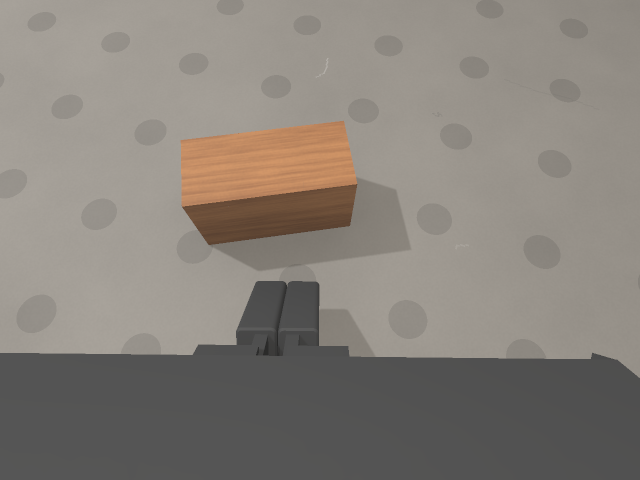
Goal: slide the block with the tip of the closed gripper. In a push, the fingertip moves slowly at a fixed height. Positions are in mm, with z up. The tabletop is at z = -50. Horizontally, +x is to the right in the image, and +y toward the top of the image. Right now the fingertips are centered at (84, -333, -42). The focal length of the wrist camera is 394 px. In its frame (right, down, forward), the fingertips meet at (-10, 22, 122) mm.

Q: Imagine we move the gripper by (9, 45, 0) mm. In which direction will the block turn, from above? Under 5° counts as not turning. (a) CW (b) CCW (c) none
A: b
